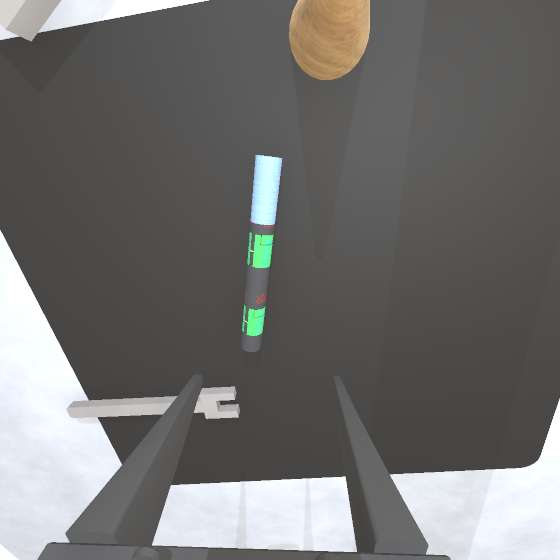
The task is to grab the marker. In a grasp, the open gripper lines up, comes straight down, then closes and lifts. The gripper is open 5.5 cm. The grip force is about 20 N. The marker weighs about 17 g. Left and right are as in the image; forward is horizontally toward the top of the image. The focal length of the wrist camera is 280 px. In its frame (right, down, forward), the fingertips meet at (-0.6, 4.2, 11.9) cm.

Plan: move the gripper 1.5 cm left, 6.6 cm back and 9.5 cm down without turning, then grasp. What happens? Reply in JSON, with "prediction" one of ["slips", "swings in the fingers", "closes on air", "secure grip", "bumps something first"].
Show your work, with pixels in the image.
Open fingertips: (225, 358) and (291, 359)
Their height above the table: 0.6 cm
Way in: clear.
Between the pads: nothing. They close 1.1 cm to the side of it.
Answer: {"prediction": "closes on air"}
